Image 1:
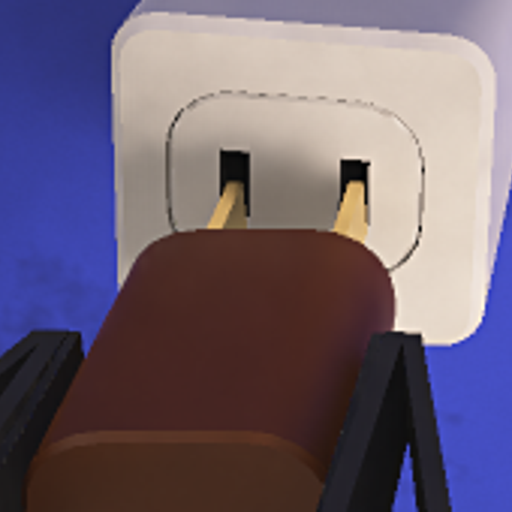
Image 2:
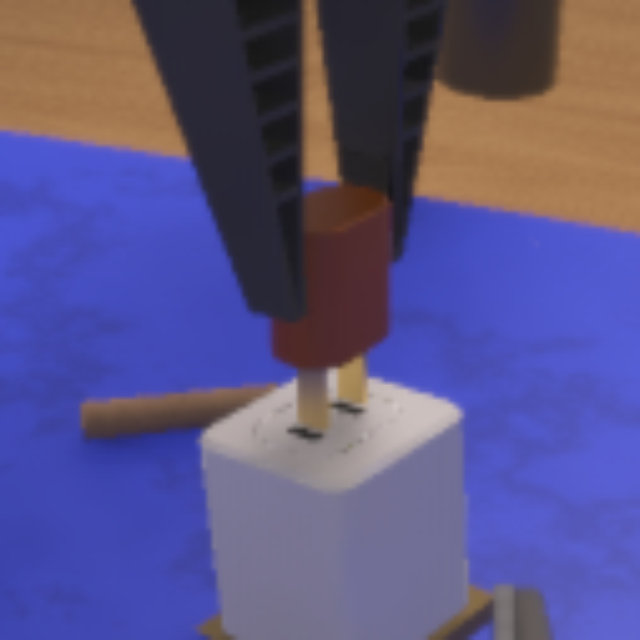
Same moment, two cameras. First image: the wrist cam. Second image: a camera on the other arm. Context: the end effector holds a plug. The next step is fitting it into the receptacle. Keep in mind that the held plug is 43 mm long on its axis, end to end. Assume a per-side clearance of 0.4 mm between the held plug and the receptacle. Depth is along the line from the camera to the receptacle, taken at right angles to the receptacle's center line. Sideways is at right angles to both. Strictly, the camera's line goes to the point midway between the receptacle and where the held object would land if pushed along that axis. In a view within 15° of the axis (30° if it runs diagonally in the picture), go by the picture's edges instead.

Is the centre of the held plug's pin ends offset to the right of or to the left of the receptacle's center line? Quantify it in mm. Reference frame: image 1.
1.2 mm right
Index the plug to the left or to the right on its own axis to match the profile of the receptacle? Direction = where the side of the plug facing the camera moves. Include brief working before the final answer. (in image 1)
Across its leading end, its midline runs from (231, 206) to (366, 205)
Matched to the receptacle, that would run from (231, 201) to (366, 210)
So it's rolled about 5° to the left
Answer: Right
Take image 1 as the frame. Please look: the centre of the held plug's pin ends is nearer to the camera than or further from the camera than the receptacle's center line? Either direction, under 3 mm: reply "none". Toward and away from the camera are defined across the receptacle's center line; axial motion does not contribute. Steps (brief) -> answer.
Image 1: leading end at (299, 205), receptacle at (294, 187)
Image 2: leading end at (333, 414), receptacle at (326, 420)
Let g be the gap along the axis, d the offset away from image 1's camera, and s the offset to the right in image 1
s ≈ 1.2 mm
In image 1 it looks 1.5 mm out along the axis: 0.57 g + 0.82 d = 1.5
In image 2 it looks 1.2 mm out along the axis: 0.89 g - 0.41 d + 0.21 s = 1.2
Solving: g = 1.4 mm, d = 0.8 mm
Answer: none
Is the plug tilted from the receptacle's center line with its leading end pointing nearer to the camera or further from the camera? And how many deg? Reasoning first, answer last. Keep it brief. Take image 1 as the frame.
If it were straight, the plug would be seen about 35° from end-on
It's seen about 37° from end-on
Its rear end leans 37 - 35 = 2° further from the camera, so its leading end points nearer to the camera
Answer: 2 degrees nearer
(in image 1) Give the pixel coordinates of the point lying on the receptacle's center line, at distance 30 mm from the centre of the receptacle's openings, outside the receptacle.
(211, 372)
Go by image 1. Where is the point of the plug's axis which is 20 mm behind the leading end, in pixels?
(251, 331)
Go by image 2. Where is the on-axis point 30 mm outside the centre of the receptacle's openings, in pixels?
(315, 277)
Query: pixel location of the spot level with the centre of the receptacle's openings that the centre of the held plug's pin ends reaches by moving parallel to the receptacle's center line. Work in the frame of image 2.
(334, 420)
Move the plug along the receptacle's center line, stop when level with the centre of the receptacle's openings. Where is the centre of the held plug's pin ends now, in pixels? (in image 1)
(302, 198)
